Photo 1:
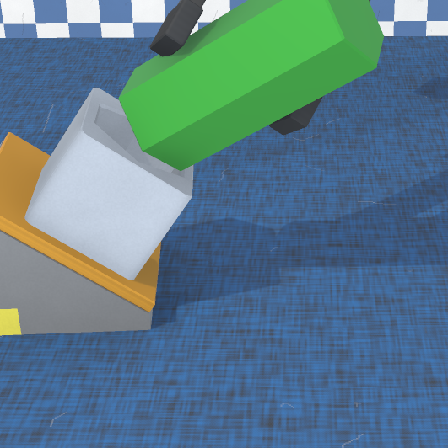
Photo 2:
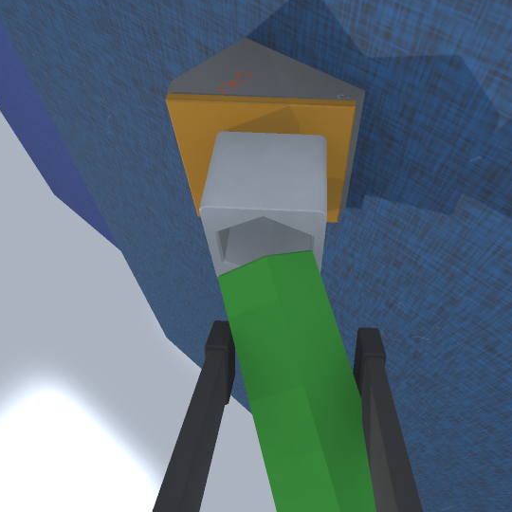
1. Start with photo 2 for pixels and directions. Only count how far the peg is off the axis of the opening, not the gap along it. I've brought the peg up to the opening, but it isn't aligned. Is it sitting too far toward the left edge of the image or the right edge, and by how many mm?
The right edge, 0.7 mm
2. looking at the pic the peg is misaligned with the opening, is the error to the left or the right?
to the right
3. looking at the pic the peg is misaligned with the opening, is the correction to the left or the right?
to the left
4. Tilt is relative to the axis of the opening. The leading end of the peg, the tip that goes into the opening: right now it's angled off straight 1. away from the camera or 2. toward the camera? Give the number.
2
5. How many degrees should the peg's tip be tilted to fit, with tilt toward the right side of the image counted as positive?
21°
